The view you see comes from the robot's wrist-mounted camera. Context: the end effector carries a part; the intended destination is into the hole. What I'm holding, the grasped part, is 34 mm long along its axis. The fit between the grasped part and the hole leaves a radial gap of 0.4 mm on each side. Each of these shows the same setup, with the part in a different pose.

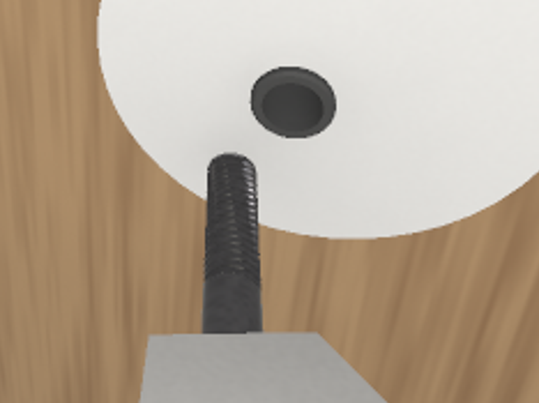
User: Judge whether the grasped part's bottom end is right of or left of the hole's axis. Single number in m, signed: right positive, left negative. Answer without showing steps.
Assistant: -0.0064

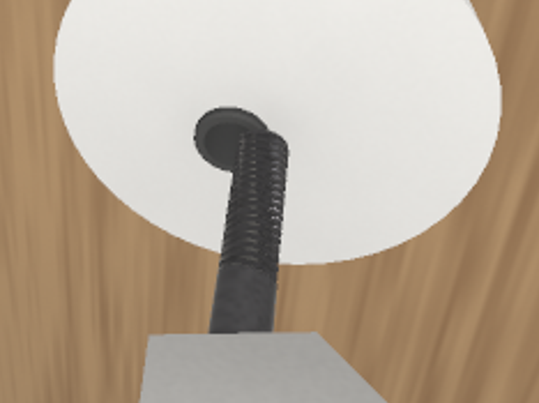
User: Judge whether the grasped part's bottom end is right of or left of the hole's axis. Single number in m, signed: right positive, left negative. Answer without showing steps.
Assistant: 0.0037

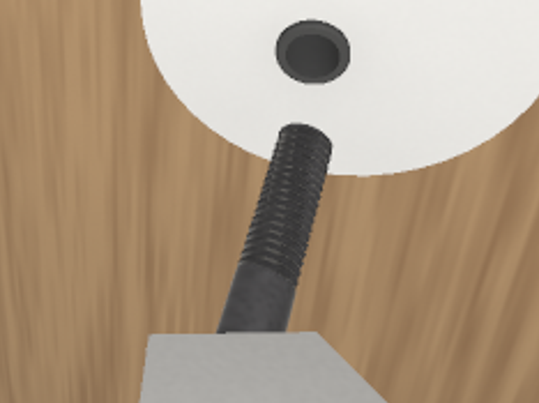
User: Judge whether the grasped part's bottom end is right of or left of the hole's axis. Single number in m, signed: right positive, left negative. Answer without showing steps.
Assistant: -0.0008

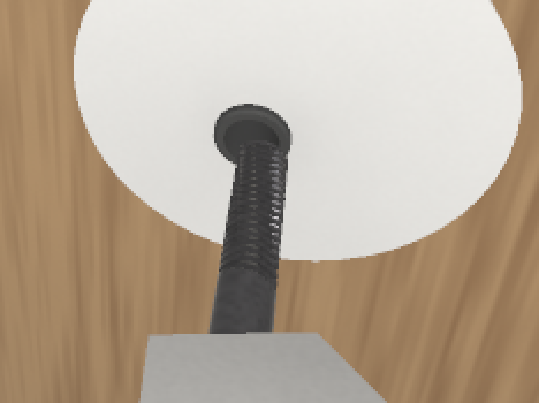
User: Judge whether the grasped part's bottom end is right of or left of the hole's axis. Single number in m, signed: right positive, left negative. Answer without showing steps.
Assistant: 0.0015

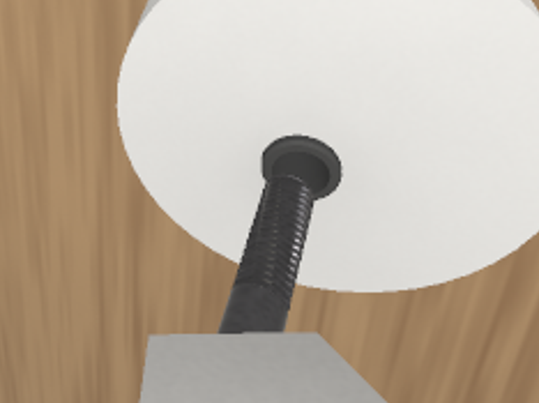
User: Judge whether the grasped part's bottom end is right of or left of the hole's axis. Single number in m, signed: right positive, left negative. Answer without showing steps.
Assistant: -0.0012

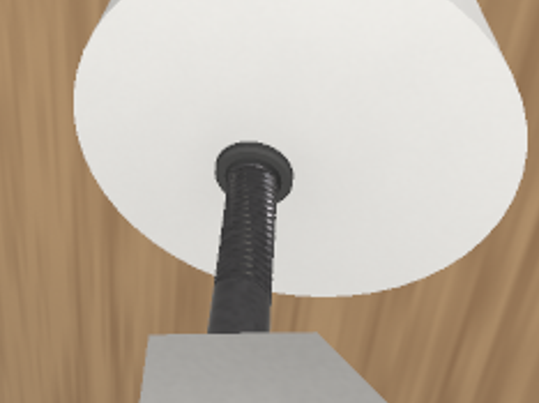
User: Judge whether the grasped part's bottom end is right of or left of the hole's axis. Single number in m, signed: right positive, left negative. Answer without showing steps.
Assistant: 0.0000

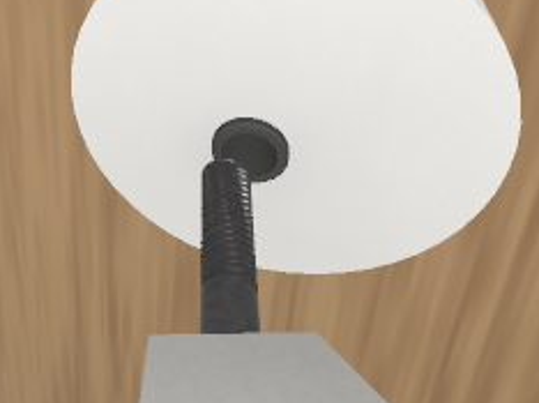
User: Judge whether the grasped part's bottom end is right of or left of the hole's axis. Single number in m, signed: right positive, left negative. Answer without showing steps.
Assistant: -0.0025

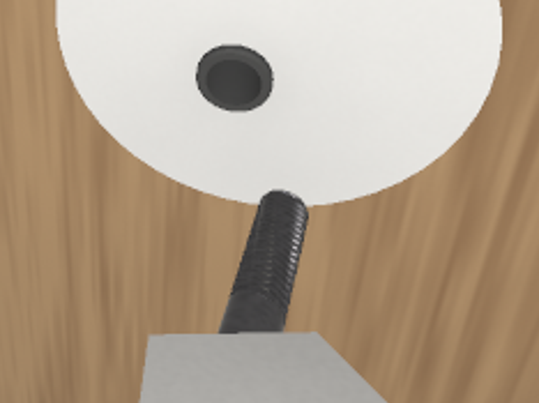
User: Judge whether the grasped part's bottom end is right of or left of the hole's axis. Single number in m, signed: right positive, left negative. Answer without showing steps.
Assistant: 0.0073
